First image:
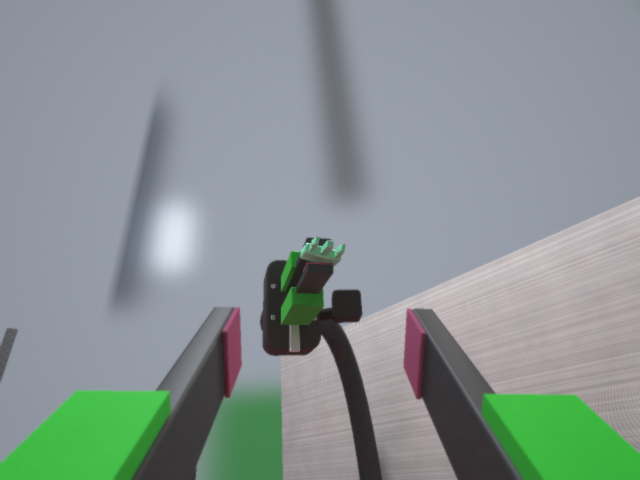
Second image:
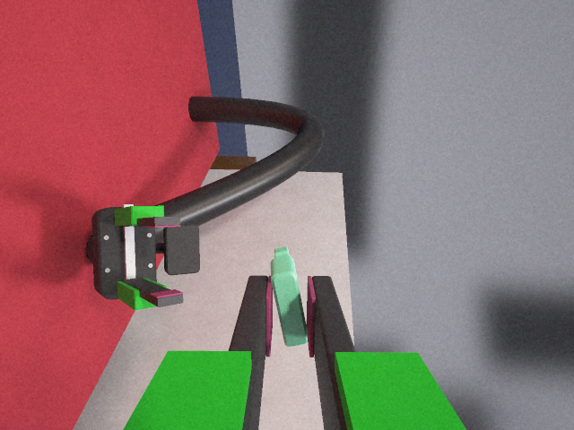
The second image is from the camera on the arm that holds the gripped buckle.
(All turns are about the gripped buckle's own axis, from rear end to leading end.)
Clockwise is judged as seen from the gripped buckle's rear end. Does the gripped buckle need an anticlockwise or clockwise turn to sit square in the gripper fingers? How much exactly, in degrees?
11° clockwise
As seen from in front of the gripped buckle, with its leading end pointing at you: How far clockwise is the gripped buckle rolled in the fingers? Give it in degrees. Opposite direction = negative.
11
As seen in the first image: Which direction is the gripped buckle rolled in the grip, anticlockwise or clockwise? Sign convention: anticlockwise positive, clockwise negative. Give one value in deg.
-11
